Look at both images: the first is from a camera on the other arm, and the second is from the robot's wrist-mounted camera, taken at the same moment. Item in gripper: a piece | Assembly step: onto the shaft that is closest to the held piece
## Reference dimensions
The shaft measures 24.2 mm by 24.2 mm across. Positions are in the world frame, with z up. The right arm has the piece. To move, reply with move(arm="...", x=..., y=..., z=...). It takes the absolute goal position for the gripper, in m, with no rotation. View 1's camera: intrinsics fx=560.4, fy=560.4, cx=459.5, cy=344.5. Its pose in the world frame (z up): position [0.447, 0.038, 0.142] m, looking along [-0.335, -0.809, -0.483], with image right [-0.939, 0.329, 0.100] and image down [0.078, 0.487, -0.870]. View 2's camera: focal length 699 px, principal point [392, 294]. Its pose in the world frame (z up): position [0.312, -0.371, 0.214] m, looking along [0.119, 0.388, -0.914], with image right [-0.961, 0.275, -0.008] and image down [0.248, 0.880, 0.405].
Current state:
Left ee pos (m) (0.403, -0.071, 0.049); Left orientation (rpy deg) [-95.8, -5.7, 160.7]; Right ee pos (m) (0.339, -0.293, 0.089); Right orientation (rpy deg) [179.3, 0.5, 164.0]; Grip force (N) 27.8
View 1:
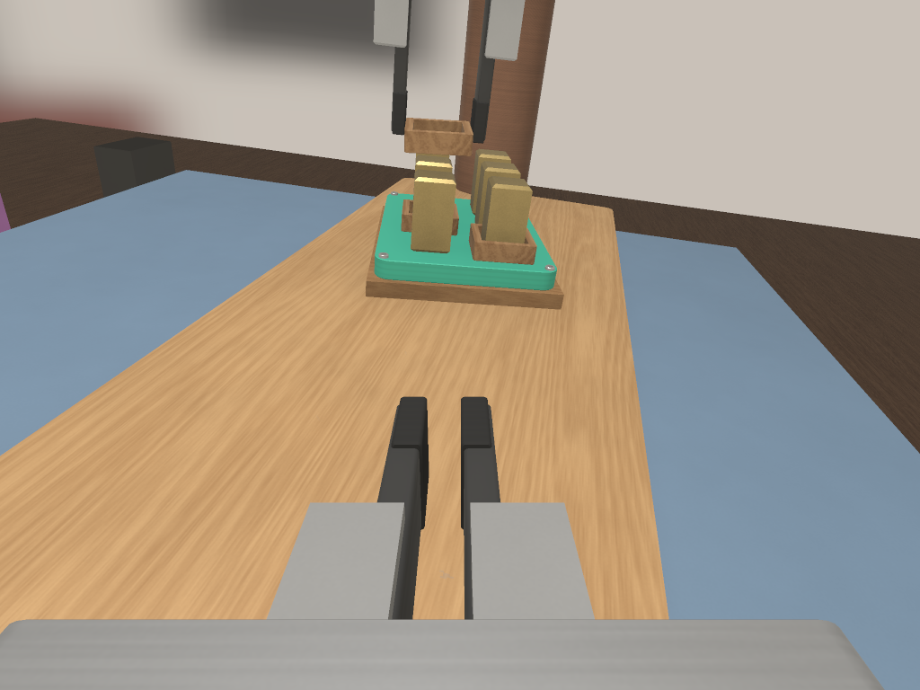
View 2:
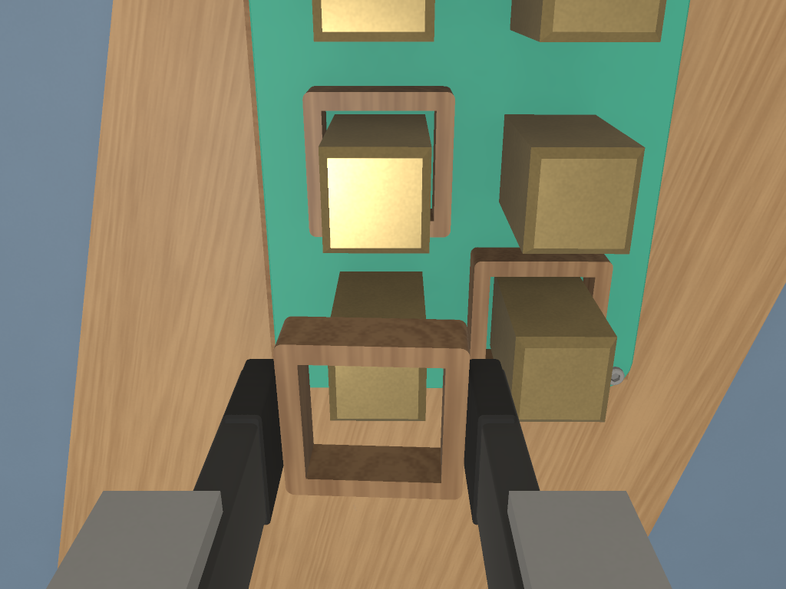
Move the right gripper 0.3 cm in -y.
move(arm="right", x=0.339, y=-0.296, z=0.089)
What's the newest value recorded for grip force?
27.8 N
